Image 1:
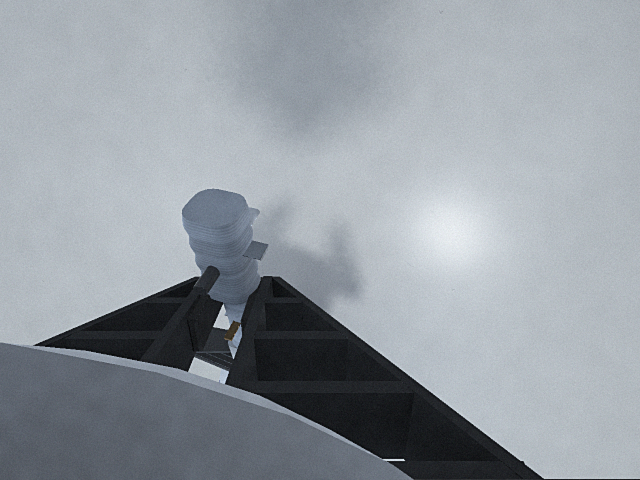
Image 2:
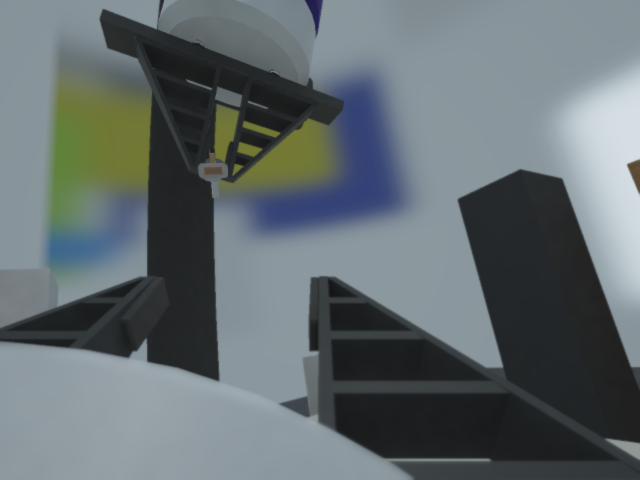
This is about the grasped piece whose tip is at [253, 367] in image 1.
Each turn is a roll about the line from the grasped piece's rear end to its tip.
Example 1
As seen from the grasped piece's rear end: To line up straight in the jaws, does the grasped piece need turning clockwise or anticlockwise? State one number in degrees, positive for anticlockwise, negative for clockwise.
17
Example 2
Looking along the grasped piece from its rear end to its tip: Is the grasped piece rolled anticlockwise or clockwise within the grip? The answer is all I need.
clockwise
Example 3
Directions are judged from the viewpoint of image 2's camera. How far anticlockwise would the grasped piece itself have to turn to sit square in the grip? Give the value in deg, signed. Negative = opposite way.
-17
